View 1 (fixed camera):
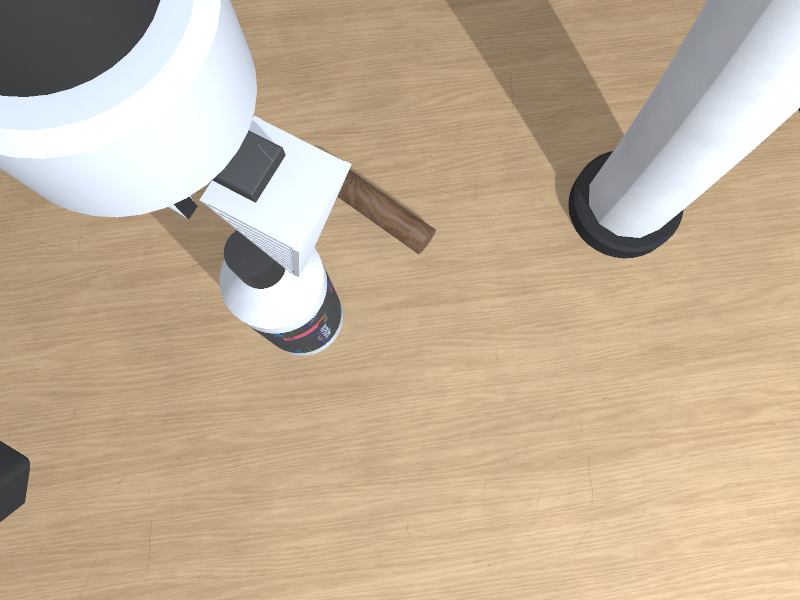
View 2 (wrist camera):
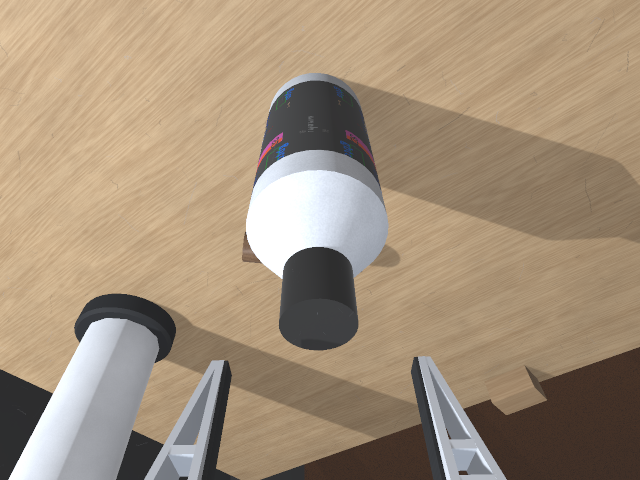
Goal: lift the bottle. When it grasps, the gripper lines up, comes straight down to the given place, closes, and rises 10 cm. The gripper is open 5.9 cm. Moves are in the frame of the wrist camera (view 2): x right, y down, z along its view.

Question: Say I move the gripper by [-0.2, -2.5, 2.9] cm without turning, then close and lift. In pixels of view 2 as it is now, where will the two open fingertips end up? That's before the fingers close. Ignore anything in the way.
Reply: [240, 281] and [390, 278]

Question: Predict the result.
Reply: It's held firmly, and lifts cleanly.
